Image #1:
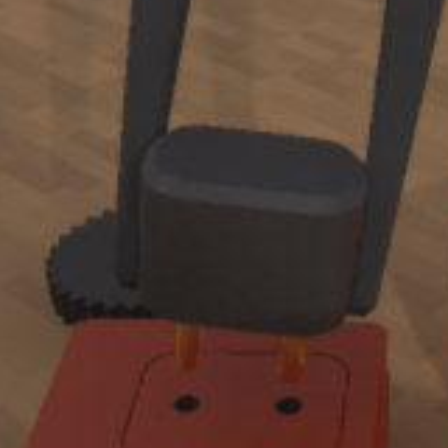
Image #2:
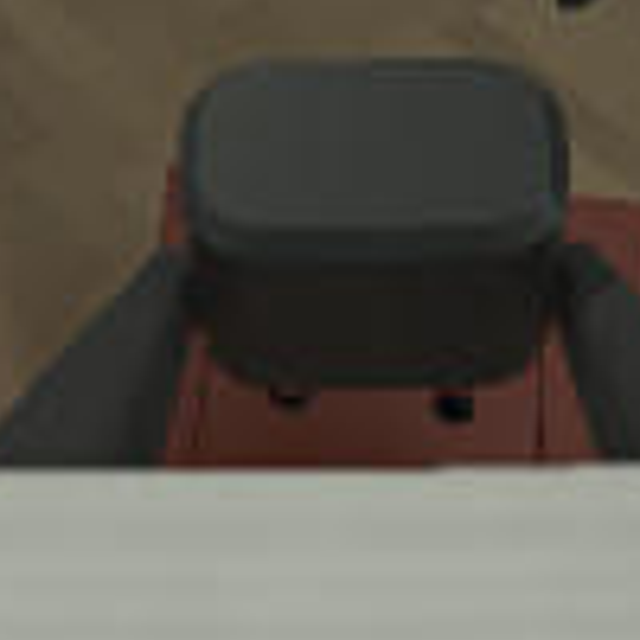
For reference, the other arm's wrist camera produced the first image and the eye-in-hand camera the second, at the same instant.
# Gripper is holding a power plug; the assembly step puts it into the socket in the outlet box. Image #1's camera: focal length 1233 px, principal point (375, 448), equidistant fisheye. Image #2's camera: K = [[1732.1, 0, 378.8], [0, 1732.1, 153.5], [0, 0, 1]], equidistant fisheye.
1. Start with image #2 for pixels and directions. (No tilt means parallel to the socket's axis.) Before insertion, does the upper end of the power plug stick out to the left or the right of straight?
left
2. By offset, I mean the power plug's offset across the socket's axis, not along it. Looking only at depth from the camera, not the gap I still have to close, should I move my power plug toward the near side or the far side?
Toward the far side.
